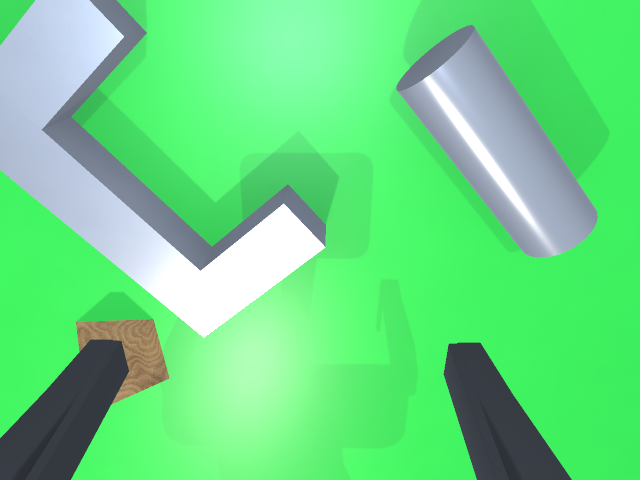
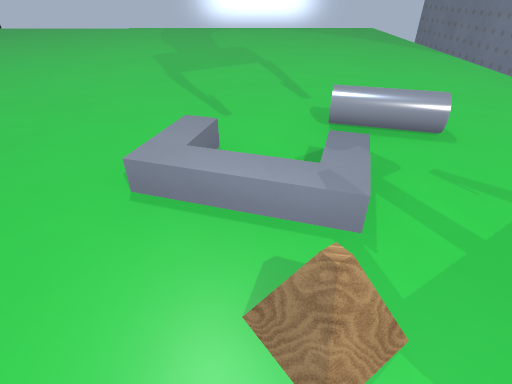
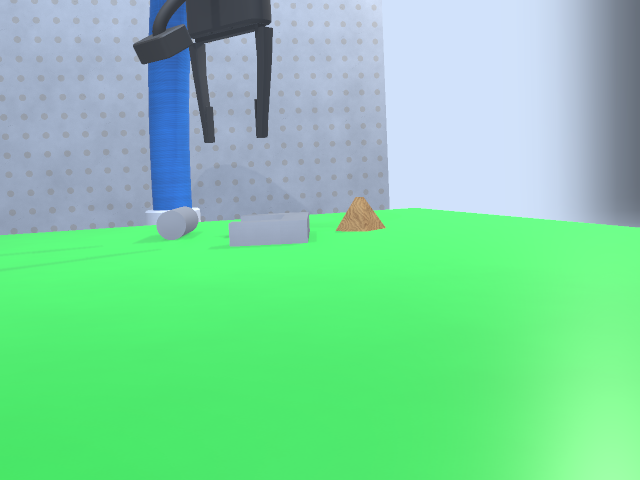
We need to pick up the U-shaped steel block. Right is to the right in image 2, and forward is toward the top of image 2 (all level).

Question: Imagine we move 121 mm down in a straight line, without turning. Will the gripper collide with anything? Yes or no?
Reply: Yes
